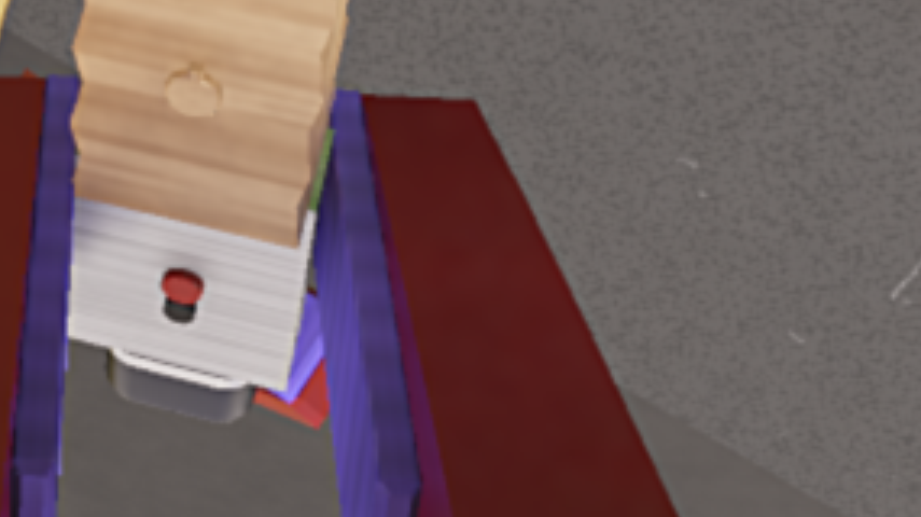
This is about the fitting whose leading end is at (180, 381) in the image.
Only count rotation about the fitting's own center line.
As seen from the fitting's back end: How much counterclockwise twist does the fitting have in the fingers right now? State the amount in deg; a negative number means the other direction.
-13

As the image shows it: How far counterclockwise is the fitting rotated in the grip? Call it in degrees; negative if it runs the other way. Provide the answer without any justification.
-13
